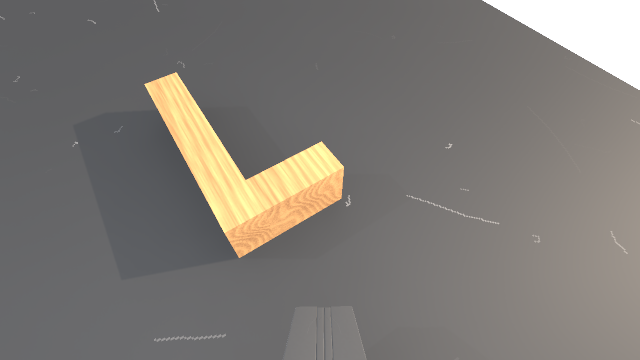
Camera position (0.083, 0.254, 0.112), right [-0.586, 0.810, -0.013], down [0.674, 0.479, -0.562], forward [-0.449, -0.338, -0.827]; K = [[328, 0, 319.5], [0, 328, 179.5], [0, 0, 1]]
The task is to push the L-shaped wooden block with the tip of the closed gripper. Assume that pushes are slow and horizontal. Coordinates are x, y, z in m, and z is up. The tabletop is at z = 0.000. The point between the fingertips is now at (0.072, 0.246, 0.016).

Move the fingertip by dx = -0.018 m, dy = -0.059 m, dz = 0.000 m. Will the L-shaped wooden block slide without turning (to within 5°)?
No

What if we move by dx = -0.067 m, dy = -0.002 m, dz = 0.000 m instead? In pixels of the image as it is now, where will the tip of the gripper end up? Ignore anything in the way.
(428, 169)

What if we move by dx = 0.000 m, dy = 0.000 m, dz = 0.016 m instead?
(324, 326)

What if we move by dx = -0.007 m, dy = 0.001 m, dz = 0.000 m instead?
(341, 318)

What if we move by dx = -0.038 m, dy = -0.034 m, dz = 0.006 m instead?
(308, 171)
